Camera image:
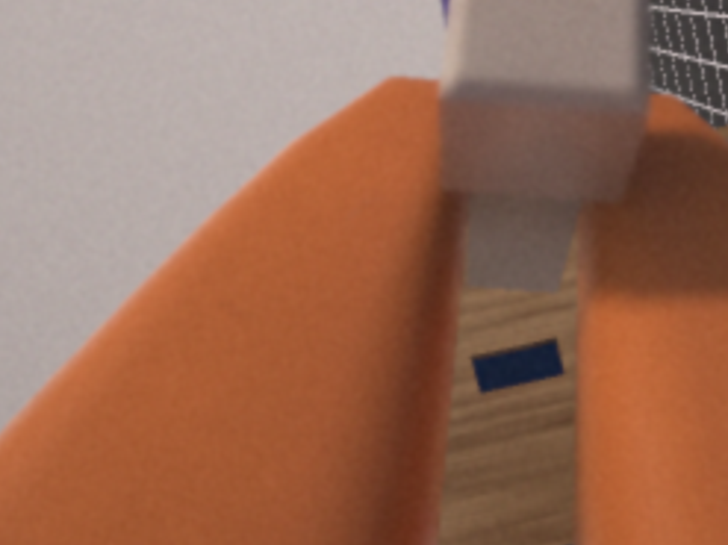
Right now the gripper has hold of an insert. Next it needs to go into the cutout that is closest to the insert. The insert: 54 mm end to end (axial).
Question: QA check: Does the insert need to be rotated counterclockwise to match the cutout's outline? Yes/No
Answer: Yes
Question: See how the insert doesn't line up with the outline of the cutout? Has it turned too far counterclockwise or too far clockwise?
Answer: clockwise
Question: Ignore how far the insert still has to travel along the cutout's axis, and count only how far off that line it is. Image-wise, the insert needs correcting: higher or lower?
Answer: Lower
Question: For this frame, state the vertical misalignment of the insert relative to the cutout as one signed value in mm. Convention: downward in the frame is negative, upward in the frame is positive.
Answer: +4 mm
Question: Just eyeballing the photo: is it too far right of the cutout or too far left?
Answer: It's too far left.
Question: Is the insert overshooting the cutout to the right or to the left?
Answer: left
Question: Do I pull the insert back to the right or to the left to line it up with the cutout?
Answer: right
